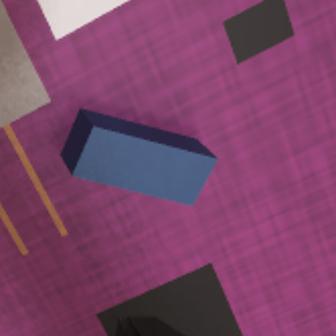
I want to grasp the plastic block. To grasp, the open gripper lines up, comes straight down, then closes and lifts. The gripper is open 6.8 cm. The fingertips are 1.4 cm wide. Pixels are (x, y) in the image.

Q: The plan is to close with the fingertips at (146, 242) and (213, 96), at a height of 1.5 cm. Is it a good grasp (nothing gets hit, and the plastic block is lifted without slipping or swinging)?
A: Yes
